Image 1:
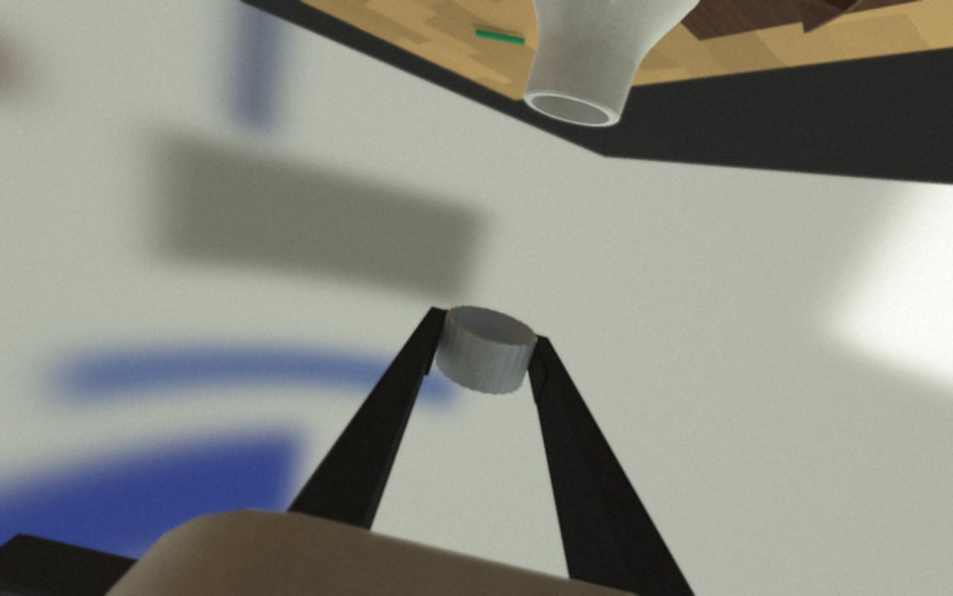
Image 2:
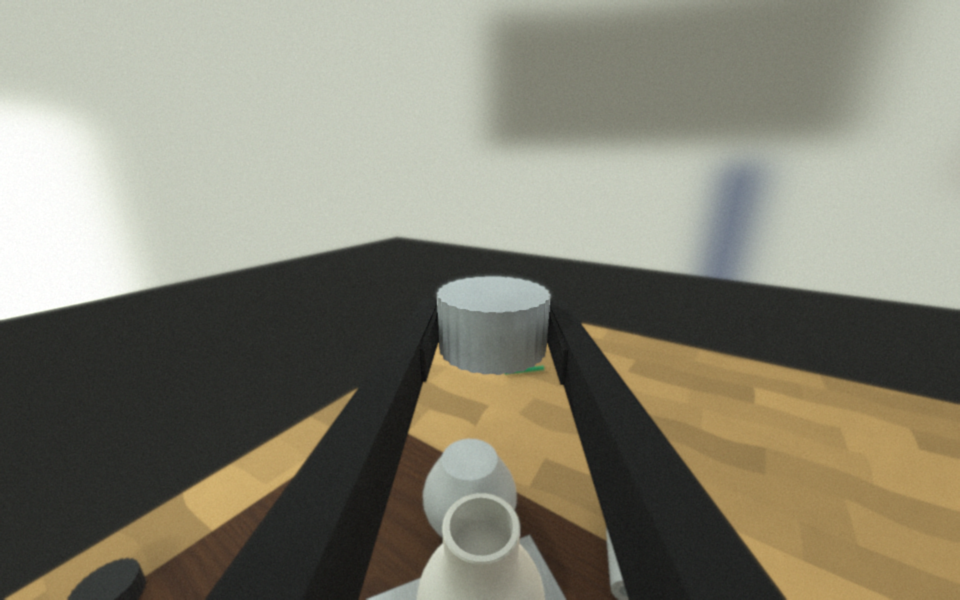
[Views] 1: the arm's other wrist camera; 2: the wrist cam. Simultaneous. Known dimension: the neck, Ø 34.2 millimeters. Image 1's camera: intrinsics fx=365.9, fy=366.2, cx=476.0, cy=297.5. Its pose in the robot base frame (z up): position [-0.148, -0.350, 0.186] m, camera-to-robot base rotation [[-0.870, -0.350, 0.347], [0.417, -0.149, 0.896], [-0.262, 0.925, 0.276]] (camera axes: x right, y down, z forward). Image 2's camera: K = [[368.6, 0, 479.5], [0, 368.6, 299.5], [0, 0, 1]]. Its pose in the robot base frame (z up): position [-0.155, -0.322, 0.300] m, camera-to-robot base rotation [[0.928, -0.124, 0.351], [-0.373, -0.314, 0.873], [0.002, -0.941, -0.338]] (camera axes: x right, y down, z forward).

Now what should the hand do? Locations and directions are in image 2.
Shift the held cap 4 mm to the left and 4 mm nearer to the camera. Then push it straight on.
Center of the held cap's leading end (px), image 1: (492,323)
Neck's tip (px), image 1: (569,110)
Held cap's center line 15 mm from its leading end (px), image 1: (482,354)
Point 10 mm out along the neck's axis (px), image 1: (560,140)
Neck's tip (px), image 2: (481,524)
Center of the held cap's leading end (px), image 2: (492,346)
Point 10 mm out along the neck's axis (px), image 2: (481,507)
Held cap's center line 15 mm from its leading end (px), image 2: (493,309)
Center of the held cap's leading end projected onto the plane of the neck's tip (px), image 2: (490,515)
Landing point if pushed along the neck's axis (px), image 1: (556,110)
